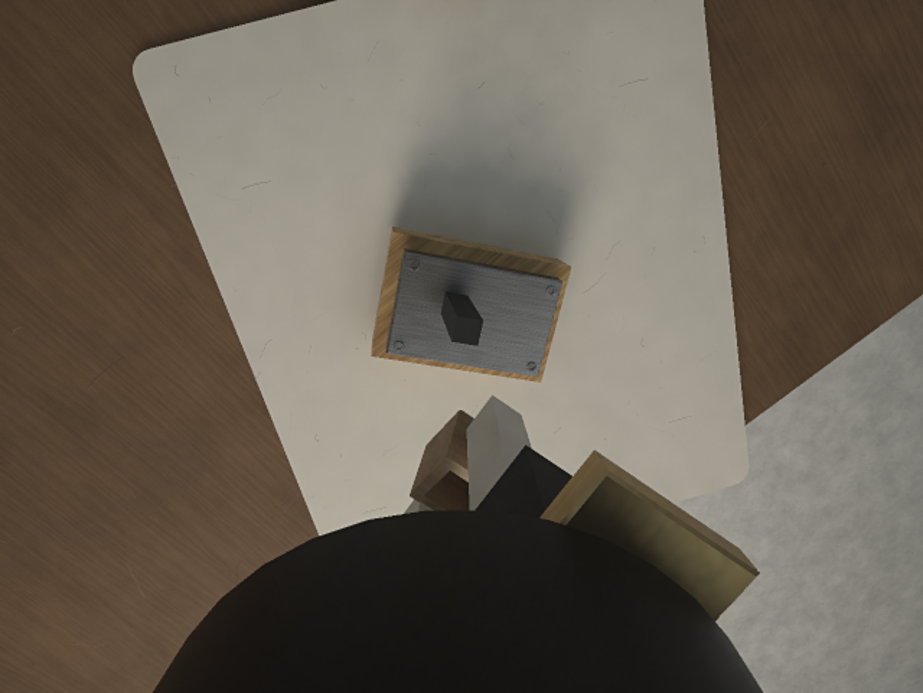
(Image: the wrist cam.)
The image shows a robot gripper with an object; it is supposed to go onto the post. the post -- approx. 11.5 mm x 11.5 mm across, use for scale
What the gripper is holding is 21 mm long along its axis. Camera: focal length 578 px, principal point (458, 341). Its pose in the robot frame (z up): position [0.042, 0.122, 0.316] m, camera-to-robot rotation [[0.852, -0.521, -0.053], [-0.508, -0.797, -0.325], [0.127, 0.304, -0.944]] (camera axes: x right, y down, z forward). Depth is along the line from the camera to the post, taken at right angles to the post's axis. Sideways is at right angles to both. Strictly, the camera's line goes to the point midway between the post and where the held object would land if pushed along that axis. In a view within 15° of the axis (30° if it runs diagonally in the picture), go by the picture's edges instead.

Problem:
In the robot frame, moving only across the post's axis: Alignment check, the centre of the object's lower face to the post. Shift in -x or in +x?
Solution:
+x

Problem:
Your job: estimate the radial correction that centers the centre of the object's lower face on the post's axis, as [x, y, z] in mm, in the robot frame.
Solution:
[15.2, 3.2, 0.0]

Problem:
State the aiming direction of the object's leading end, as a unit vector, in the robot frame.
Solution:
[0.36, 0.03, -0.93]
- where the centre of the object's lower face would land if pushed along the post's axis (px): (441, 355)
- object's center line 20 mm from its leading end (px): (456, 492)

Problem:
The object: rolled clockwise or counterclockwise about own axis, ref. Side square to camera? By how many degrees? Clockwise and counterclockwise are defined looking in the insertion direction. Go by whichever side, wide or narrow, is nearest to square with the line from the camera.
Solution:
clockwise, 25°

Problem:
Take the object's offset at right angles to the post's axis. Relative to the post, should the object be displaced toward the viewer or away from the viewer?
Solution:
Toward the viewer

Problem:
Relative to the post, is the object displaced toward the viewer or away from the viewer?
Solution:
Away from the viewer
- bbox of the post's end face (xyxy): [451, 316, 483, 346]
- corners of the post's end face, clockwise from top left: (457, 316), (483, 320), (477, 346), (451, 341)
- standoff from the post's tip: 80.2 mm

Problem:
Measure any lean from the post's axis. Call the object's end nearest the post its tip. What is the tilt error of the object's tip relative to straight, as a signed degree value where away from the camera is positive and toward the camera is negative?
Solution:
-6°

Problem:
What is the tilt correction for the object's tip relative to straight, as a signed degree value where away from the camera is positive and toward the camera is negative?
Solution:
+6°
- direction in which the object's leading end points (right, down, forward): [0.17, -0.49, 0.85]
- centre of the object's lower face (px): (467, 444)

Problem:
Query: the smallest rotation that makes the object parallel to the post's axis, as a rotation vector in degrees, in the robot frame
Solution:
[-2, 21, 0]
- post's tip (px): (467, 331)

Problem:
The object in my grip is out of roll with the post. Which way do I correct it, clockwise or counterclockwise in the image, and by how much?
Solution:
Counterclockwise, by 23°.

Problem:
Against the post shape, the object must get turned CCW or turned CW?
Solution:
CCW
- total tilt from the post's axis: 21°
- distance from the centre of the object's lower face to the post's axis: 15.6 mm
